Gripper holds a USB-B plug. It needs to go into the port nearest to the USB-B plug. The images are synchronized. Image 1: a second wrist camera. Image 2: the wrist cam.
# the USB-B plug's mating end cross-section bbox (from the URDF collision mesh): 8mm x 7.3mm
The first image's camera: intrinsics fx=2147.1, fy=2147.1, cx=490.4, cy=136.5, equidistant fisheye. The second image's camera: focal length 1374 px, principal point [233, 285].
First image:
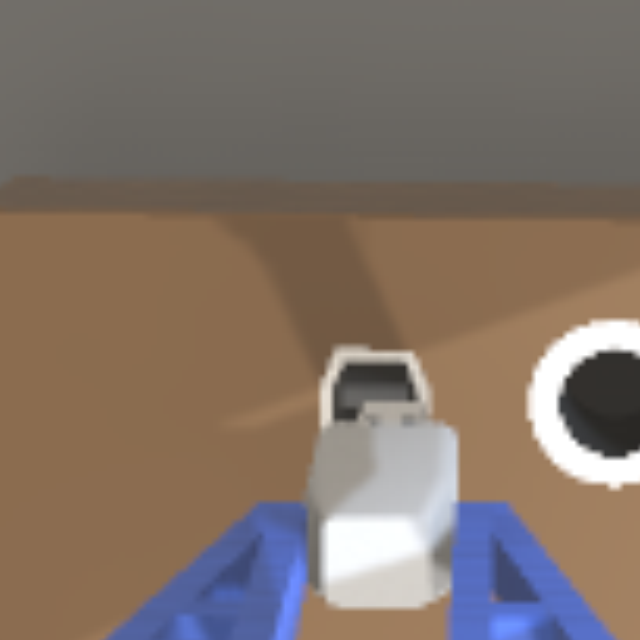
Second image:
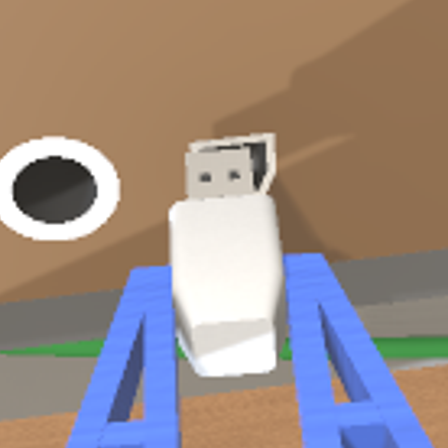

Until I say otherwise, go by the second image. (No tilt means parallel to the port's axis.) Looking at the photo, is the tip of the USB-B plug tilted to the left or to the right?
To the right.

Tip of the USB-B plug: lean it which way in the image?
Left

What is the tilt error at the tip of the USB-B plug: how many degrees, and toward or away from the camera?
2° away from the camera

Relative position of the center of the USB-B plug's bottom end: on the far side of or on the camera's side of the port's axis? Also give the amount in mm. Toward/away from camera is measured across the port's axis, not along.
camera's side, 2.7 mm

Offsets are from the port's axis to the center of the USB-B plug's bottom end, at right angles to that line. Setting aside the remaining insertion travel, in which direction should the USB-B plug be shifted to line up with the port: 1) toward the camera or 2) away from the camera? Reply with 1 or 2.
2
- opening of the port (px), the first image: [375, 399]
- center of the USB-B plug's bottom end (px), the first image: [394, 436]
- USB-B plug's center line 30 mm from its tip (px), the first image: [378, 552]
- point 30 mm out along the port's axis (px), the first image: [335, 500]
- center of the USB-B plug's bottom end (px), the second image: [219, 173]
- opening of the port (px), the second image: [234, 169]
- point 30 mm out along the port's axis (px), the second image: [265, 327]
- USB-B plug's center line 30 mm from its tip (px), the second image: [232, 333]
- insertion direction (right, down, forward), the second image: [-0.12, -0.66, 0.74]
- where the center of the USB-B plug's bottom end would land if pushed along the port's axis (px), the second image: [216, 155]
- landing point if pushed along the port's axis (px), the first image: [398, 425]

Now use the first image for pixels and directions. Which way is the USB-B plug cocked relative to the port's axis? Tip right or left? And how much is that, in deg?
left, 4°

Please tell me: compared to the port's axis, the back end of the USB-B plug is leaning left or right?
right
